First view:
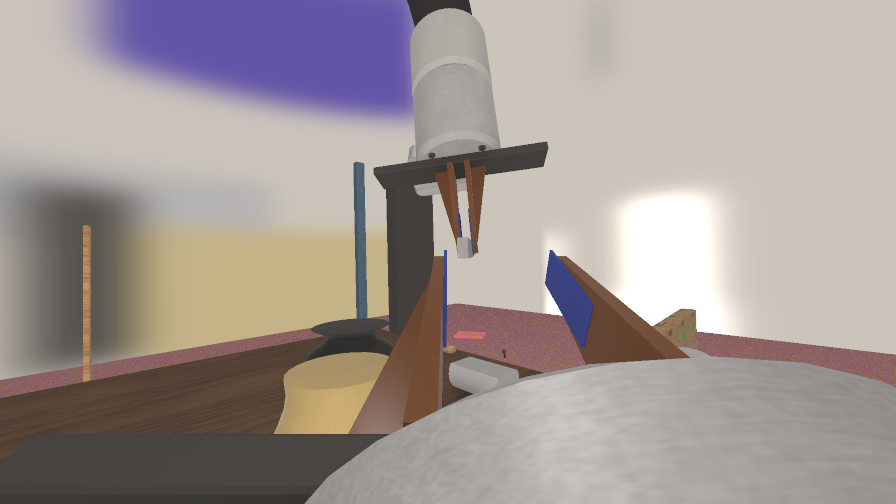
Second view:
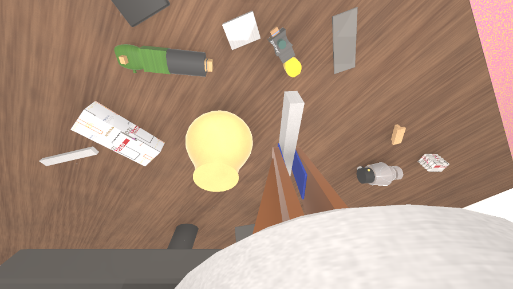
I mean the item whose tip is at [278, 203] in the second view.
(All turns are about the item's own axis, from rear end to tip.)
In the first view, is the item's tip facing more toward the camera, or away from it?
toward
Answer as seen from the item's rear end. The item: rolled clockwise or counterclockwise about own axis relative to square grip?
counterclockwise
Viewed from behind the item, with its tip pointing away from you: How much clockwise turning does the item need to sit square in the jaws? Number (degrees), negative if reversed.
+5
